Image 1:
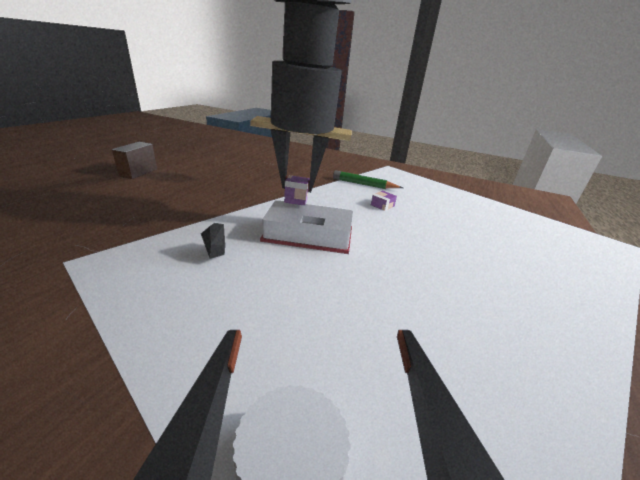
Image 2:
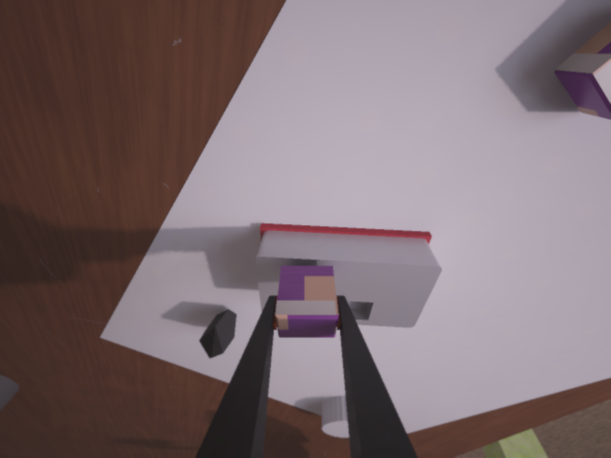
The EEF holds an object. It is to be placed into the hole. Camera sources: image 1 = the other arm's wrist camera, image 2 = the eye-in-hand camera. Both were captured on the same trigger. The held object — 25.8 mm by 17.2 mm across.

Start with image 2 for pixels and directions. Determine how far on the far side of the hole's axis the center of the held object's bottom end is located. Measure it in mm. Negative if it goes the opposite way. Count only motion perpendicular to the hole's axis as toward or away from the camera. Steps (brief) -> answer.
Image 2: leading end at (307, 275), hole at (349, 310)
Image 1: leading end at (295, 201), hole at (312, 220)
Let g be the gap along the axis, d the offset away from image 2's camera, and s the offset to the right in image 2
s ≈ -23.0 mm
In image 2 it looks -18.3 mm out along the axis: 0.82 g + 0.58 d + 0.05 s = -18.3
In image 1 it looks 21.4 mm out along the axis: 0.89 g - 0.46 d - 0.01 s = 21.4
Solving: g = 4.9 mm, d = -36.5 mm
Answer: -36.5

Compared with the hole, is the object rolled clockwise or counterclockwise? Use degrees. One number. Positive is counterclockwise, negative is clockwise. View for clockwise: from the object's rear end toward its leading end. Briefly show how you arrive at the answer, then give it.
Across its leading end, its midline runs from (284, 275) to (329, 275)
Matched to the hole, that would run from (284, 275) to (329, 276)
So it's rolled about 2° counterclockwise
Answer: +2
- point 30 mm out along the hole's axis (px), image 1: (314, 195)
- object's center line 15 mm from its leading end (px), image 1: (296, 190)
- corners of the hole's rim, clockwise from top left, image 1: (302, 215), (325, 218), (323, 225), (299, 222)
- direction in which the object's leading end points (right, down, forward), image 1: [-0.12, 0.83, 0.54]
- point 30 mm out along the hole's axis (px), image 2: (354, 360)
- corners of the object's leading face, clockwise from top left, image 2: (283, 265), (330, 265), (329, 285), (284, 285)
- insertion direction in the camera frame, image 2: [0.04, -0.58, 0.82]
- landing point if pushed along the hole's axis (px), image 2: (307, 268)
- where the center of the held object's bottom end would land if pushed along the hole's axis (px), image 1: (295, 205)
